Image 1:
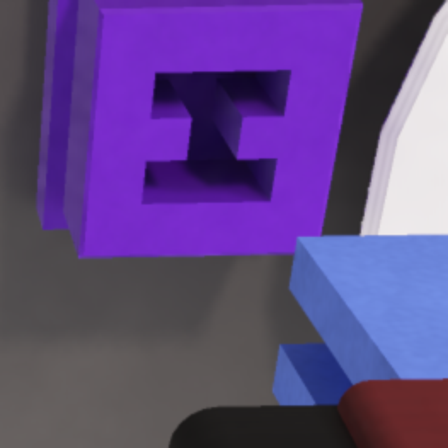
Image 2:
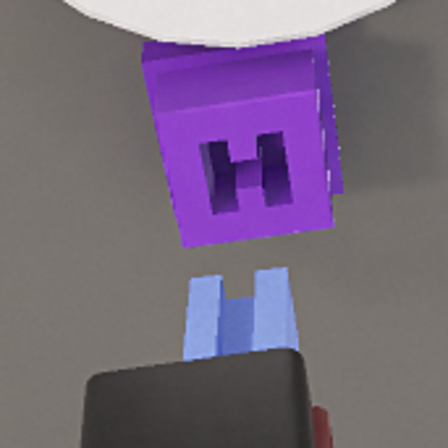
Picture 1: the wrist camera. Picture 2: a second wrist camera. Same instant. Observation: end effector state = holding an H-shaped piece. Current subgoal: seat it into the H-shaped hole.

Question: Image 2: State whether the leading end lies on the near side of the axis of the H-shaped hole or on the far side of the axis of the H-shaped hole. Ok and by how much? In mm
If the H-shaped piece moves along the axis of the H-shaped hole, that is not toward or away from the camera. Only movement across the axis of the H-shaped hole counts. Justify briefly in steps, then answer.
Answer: Image 2: leading end at (245, 308), H-shaped hole at (246, 174)
Image 1: leading end at (363, 310), H-shaped hole at (214, 138)
Let g be the gap along the axis, d the offset away from image 2's camera, and s the offset to the right in image 2
s ≈ -0.4 mm
In image 2 it looks 16.4 mm out along the axis: 0.52 g + 0.85 d = 16.4
In image 1 it looks 16.2 mm out along the axis: 0.39 g - 0.64 d + 0.66 s = 16.2
Solving: g = 36.9 mm, d = -3.3 mm
Answer: Near side, 3.3 mm

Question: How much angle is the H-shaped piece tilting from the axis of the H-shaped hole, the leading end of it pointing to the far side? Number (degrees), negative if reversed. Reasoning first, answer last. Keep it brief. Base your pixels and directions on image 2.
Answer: If it were straight, the H-shaped piece would be seen about 37° from end-on
It's seen about 37° from end-on
Its back end leans 37 - 37 = 0°
Answer: 0

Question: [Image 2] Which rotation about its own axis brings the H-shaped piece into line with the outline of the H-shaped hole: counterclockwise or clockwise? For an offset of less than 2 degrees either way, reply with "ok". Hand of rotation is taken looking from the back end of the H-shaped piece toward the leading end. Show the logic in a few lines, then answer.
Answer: Across its leading end, its midline runs from (205, 312) to (286, 303)
Matched to the H-shaped hole, that would run from (205, 312) to (286, 303)
So it's rolled about 0°
Answer: ok

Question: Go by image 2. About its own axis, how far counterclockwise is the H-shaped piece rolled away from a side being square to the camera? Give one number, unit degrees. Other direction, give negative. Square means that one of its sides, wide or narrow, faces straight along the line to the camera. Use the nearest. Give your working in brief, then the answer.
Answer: Across its leading end, its midline runs from (205, 312) to (286, 303)
Square to the camera, that would run from (204, 306) to (287, 309)
So it's rolled about 11° counterclockwise
Answer: 11
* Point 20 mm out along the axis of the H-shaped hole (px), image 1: (264, 221)
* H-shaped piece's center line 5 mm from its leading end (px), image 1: (385, 339)
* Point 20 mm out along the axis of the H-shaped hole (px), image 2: (247, 252)
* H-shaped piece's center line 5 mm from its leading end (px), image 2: (244, 332)
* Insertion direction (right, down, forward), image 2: [0.02, -0.68, 0.73]
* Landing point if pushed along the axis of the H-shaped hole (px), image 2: (243, 154)
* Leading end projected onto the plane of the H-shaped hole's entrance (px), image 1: (249, 139)
